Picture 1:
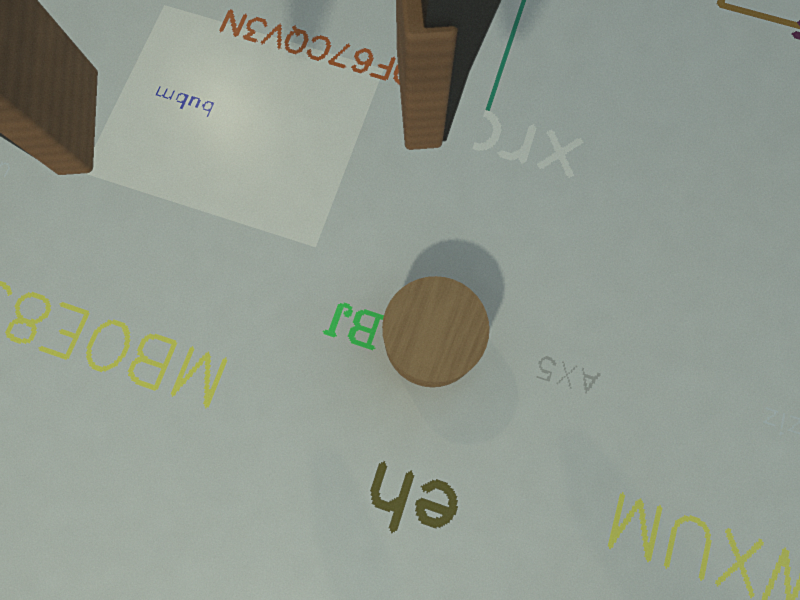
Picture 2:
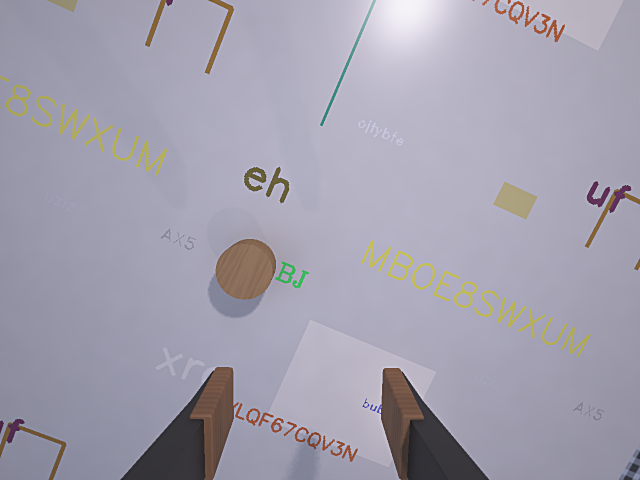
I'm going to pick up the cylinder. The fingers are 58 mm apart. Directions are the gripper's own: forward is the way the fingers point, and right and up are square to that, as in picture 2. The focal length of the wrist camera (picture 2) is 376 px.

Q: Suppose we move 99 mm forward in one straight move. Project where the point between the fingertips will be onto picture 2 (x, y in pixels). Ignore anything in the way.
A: (309, 312)

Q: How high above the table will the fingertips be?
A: -10 mm

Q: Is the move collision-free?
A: No.

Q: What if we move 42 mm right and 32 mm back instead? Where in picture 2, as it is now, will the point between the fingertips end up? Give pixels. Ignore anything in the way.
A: (442, 449)

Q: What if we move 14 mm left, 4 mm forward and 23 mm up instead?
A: (274, 332)

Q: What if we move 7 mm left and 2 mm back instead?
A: (290, 396)

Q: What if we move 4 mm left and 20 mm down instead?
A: (297, 441)

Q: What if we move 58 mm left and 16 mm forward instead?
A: (173, 373)

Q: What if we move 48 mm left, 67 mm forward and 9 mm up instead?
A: (223, 314)

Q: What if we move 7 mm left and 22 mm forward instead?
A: (293, 367)
